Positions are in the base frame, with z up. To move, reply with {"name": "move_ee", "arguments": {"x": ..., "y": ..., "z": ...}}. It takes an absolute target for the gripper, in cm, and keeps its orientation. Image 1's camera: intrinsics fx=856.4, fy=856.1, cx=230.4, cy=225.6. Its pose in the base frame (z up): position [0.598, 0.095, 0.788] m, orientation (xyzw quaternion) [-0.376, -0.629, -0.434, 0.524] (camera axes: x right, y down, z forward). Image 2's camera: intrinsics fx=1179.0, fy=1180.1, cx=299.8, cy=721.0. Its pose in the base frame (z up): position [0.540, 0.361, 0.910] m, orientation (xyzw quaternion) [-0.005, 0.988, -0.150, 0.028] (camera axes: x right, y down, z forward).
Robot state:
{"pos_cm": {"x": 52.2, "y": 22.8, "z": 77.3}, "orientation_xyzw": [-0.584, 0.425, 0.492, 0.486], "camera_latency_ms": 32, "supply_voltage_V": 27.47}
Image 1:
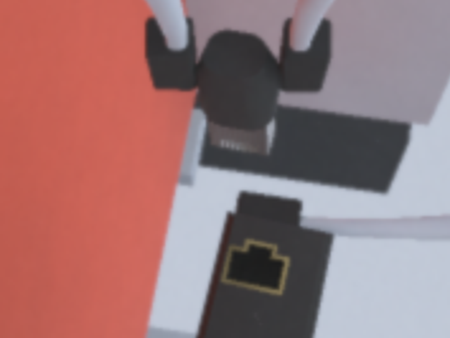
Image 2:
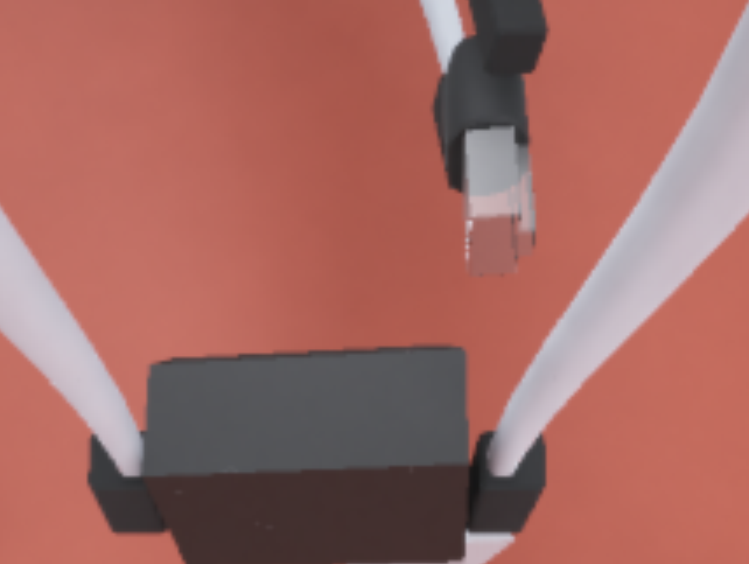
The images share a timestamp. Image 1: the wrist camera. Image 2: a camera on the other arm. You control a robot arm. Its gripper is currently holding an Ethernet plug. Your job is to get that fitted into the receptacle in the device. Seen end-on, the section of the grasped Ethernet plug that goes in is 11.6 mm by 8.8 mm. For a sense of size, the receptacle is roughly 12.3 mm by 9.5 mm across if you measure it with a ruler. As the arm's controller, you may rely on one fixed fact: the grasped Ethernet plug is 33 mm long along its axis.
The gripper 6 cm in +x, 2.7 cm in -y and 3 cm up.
{"name": "move_ee", "arguments": {"x": 58.2, "y": 20.1, "z": 80.3}}

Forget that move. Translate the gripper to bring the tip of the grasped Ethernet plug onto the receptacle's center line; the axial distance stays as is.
{"name": "move_ee", "arguments": {"x": 54.1, "y": 22.8, "z": 77.9}}
